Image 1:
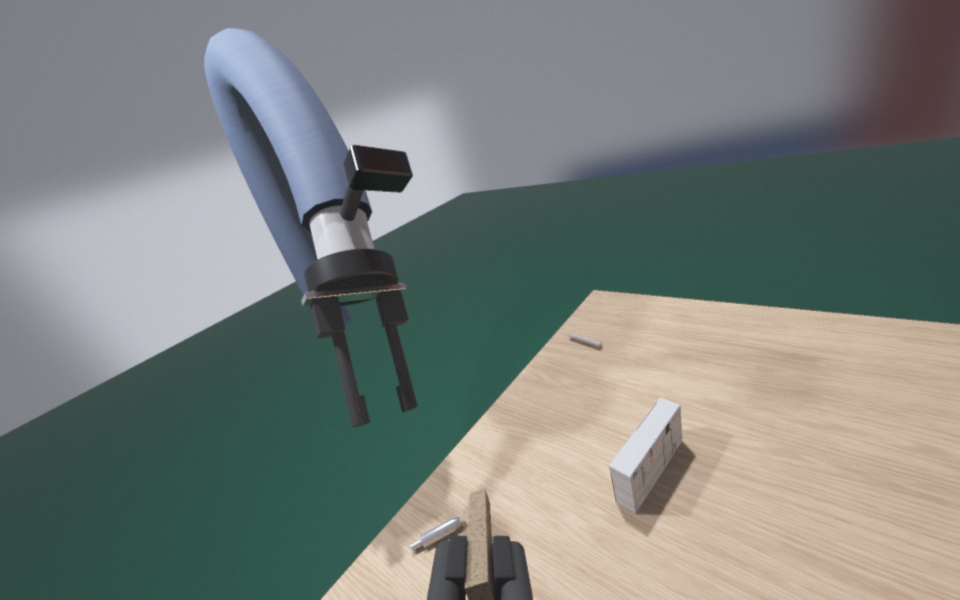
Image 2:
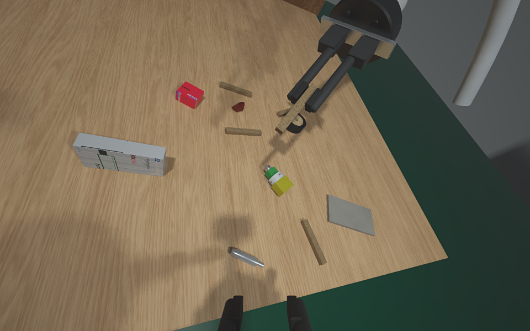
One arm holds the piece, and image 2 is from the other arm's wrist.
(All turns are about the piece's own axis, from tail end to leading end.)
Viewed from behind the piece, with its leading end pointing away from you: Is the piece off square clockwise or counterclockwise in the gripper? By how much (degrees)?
counterclockwise, 18°
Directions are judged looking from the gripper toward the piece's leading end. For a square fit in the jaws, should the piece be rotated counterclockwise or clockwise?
clockwise
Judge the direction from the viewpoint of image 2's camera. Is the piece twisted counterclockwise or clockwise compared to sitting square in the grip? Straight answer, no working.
clockwise
